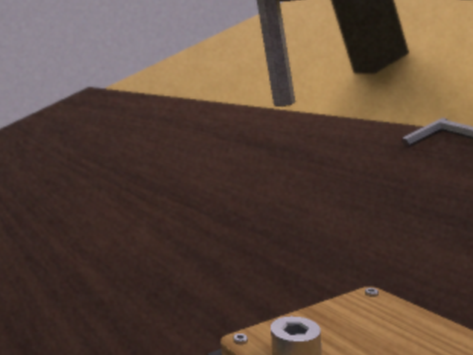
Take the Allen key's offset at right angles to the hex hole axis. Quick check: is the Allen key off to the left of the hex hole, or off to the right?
It's off to the right.

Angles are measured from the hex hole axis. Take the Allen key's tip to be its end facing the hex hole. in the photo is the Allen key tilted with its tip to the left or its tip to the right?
right

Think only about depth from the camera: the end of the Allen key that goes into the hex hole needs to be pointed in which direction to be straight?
Toward the camera

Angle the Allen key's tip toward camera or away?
toward

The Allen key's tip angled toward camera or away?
away
